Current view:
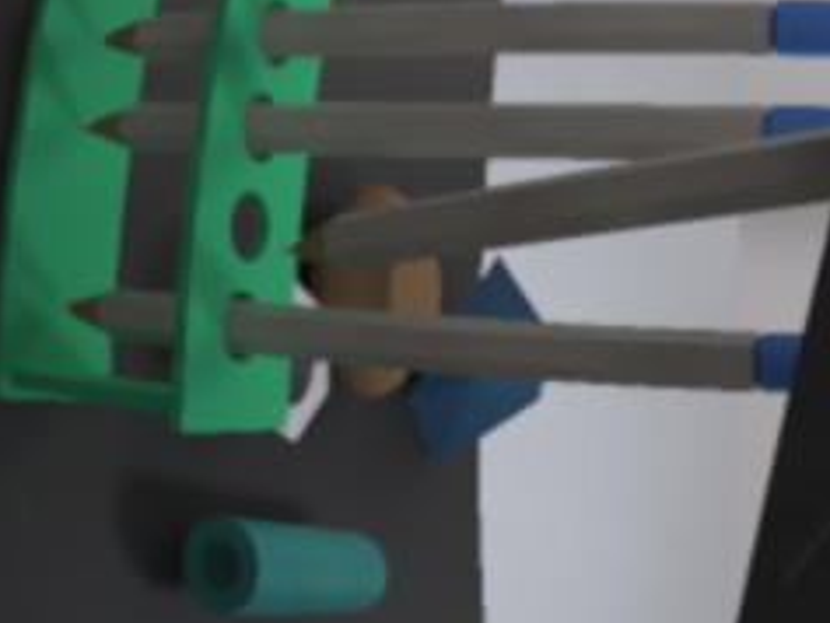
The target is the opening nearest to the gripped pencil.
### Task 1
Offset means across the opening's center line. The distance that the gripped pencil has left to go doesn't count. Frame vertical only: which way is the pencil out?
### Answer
Toward the bottom
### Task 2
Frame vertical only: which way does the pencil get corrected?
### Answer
Toward the top
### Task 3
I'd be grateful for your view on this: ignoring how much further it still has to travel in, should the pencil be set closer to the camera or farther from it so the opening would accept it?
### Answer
farther
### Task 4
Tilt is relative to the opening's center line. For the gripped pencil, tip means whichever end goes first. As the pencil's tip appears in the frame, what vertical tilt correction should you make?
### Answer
Tip tilted up
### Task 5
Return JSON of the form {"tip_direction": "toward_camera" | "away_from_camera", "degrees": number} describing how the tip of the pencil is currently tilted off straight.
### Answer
{"tip_direction": "away_from_camera", "degrees": 17.0}
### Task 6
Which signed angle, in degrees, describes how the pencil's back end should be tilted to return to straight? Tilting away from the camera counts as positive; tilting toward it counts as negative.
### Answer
+17.0°
